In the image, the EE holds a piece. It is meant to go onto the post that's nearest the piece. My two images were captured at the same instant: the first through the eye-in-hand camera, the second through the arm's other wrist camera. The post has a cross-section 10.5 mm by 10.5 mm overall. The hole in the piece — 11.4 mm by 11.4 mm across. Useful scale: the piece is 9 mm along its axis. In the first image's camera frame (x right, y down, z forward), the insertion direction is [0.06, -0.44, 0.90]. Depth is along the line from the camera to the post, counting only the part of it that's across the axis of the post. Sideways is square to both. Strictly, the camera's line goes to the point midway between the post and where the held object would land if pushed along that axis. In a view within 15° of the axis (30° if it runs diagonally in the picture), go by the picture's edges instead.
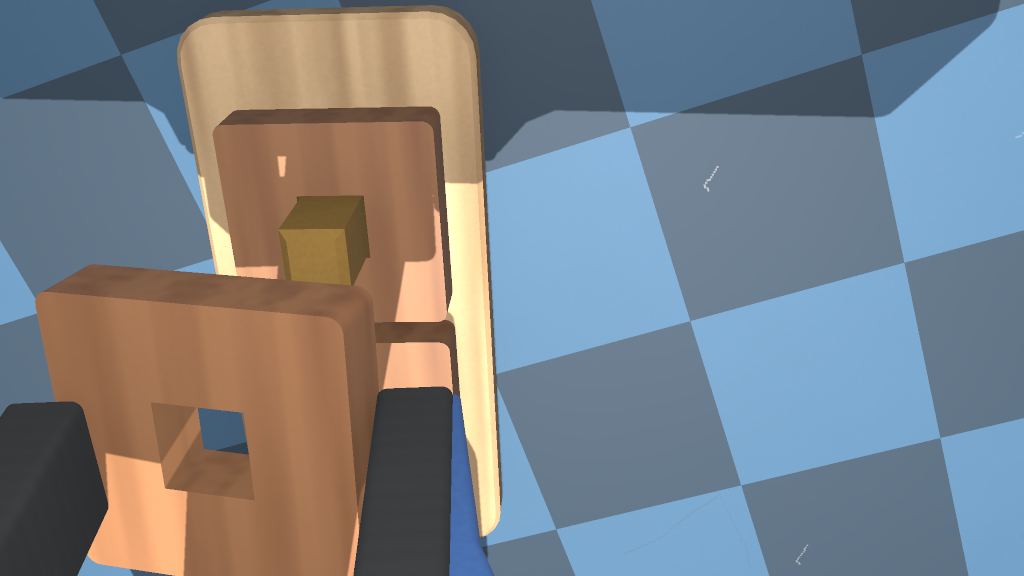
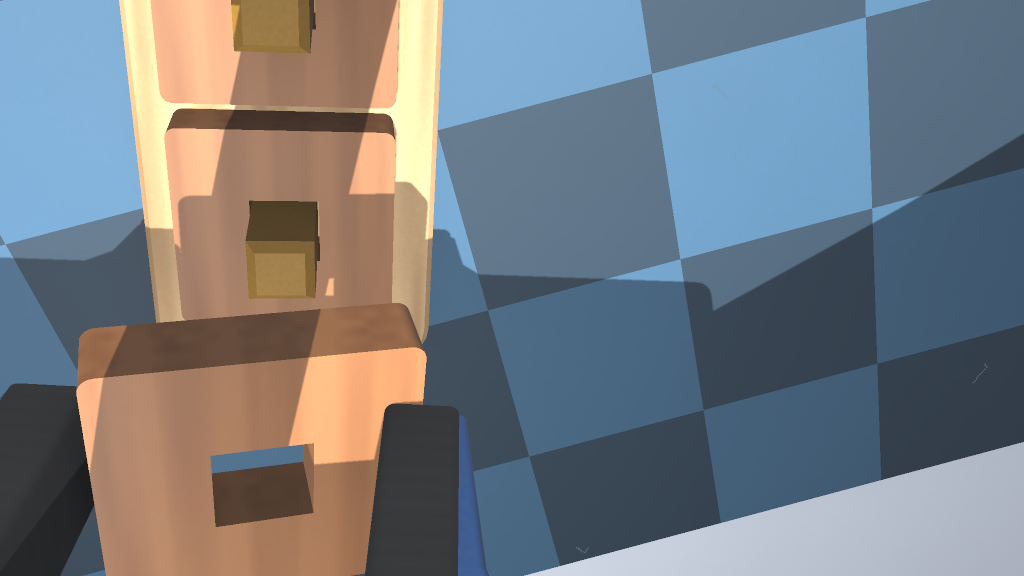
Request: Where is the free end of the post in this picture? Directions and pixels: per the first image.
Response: [313, 263]
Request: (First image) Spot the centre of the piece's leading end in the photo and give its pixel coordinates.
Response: [240, 413]
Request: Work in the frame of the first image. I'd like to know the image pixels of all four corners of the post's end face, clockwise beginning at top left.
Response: [286, 241], [334, 241], [339, 285], [292, 285]
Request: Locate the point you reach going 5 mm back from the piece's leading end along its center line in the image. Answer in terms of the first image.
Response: [220, 434]
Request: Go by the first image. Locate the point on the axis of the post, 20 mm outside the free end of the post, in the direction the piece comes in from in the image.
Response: [279, 323]
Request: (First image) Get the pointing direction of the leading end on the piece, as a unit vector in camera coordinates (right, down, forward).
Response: [0.23, -0.37, 0.90]
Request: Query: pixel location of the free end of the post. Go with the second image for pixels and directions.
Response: [280, 274]
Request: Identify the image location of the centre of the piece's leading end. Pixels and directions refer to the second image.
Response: [256, 433]
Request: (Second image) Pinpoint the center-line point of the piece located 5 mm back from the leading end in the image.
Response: [260, 462]
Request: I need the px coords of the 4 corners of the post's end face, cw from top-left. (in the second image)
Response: [254, 253], [304, 253], [305, 295], [256, 295]
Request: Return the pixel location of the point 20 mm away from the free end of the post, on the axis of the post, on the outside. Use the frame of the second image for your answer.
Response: [273, 346]
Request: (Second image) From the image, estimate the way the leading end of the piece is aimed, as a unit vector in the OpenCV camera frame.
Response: [-0.30, -0.56, 0.77]
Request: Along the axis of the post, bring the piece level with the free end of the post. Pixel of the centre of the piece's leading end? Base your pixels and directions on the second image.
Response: [275, 268]
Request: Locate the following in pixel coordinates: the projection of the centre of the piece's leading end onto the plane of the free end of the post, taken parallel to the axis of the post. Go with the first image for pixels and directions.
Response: [319, 270]
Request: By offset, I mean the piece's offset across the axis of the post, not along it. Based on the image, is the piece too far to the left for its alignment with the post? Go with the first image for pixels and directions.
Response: No
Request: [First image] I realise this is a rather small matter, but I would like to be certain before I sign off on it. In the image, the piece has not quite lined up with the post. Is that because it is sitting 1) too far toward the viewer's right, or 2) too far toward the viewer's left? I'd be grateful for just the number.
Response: 1
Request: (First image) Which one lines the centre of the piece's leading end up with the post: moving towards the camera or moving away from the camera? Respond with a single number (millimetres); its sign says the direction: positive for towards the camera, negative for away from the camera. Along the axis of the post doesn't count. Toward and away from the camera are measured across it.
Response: +1
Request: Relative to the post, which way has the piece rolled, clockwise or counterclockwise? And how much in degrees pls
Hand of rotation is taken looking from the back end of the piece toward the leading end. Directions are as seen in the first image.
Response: Clockwise, 1.0°
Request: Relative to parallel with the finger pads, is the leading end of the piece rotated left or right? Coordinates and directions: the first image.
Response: Right
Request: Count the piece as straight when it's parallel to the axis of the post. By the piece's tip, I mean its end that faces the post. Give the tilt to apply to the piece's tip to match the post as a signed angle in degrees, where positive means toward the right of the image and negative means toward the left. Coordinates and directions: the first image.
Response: -10.2°
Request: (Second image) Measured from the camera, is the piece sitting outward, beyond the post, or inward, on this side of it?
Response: Inward
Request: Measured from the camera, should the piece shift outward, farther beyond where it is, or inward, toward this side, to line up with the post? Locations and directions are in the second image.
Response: Outward
